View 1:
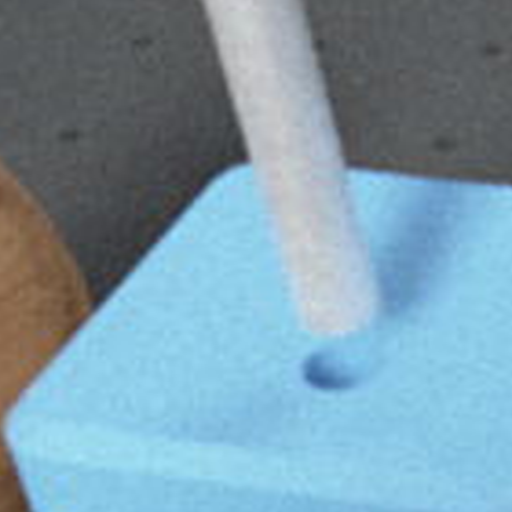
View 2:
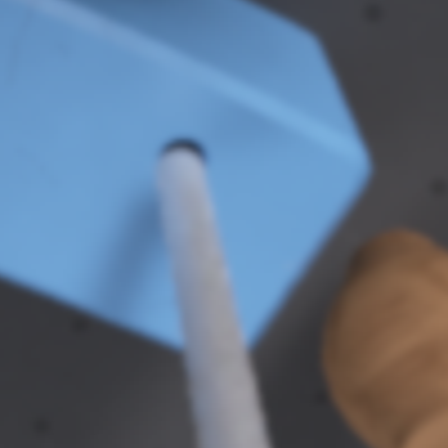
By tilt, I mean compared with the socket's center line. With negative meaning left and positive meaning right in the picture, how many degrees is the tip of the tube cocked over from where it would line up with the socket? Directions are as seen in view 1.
2°
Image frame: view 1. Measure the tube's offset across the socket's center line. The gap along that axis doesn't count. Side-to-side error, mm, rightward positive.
0.7 mm
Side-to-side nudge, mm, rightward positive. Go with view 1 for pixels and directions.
-0.7 mm
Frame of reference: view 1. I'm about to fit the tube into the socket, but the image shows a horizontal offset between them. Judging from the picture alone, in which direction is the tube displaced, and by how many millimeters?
Right, 0.7 mm.
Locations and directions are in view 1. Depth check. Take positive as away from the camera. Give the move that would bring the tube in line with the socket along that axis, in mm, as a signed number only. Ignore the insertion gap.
+1.1
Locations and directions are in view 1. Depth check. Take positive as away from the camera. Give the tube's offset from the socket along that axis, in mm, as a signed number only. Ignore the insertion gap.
-1.1
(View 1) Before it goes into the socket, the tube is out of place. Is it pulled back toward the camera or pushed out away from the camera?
Pulled back
